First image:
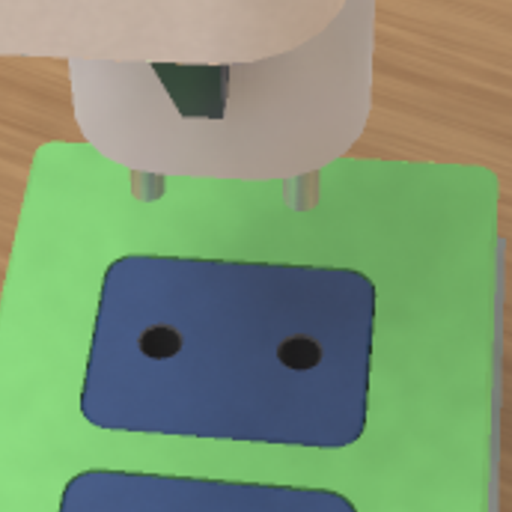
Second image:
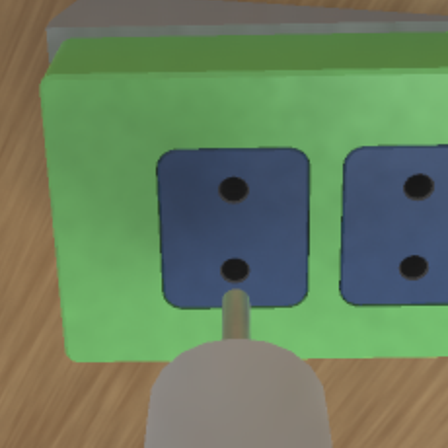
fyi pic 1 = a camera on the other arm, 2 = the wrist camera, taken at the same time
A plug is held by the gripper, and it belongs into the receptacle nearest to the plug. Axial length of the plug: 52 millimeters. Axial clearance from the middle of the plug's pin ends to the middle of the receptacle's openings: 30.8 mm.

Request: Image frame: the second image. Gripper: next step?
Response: It's lined up and straight, so slide it straight in.
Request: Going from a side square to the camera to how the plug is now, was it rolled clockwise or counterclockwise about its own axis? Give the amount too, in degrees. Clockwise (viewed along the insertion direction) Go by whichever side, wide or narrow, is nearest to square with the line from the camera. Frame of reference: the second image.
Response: 0 degrees
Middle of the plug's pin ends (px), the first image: (224, 196)
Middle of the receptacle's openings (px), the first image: (229, 346)
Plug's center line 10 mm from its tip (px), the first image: (222, 140)
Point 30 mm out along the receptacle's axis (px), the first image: (224, 200)
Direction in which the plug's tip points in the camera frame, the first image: [0.11, 0.64, 0.76]
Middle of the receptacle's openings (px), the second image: (234, 231)
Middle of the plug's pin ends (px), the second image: (236, 346)
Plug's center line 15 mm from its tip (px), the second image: (237, 424)
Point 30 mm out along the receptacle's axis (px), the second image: (236, 342)
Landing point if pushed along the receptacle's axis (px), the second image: (234, 231)
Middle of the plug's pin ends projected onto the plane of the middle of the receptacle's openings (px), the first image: (229, 346)
